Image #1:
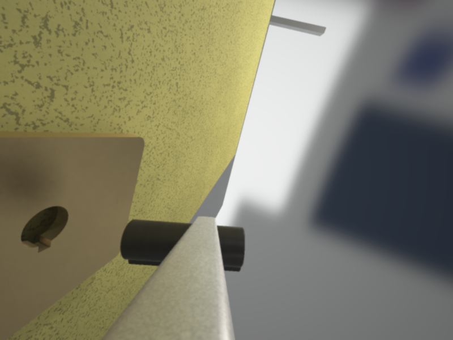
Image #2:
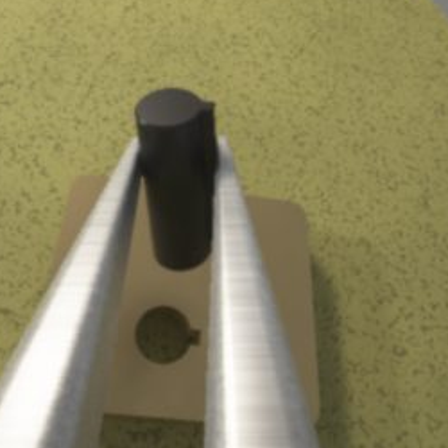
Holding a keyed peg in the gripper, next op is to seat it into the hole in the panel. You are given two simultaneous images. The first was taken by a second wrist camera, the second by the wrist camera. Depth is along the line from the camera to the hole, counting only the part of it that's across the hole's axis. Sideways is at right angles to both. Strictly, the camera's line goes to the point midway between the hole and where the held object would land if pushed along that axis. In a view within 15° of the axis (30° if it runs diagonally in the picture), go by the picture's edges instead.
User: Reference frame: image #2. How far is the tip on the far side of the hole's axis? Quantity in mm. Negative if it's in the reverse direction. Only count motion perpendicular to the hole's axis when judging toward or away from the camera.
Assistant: 14

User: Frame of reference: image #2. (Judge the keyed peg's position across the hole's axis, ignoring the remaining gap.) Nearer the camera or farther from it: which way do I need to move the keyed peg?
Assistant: Nearer the camera.

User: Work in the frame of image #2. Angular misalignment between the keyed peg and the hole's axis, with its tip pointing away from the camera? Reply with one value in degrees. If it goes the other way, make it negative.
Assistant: -11

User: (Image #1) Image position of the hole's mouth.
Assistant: [47, 226]

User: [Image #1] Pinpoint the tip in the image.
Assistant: [129, 238]

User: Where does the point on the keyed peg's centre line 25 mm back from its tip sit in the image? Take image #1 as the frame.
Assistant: [183, 242]

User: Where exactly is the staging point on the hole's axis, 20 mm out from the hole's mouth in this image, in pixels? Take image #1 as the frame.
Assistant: [85, 245]

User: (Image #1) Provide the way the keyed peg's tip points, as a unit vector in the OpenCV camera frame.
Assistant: [-1.00, -0.08, -0.02]

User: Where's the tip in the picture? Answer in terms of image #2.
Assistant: [182, 248]

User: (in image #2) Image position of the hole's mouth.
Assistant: [163, 334]

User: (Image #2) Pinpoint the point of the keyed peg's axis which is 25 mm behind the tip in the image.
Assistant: [176, 186]

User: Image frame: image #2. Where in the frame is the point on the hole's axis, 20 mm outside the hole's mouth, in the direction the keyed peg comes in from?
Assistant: [172, 308]

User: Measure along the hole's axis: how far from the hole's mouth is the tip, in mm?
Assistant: 29 mm

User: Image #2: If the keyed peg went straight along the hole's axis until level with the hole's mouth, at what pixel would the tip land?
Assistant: [169, 290]

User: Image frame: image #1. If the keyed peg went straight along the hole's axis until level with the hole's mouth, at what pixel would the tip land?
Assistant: [78, 214]
